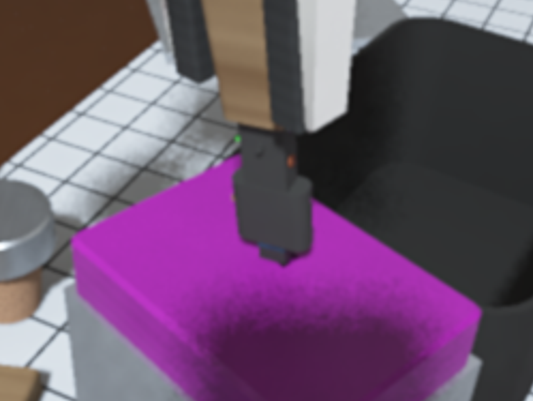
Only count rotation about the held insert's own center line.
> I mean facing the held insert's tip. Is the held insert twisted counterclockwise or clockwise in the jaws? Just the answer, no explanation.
clockwise
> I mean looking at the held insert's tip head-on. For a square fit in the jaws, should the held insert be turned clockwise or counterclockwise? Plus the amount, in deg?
counterclockwise, 20.6°
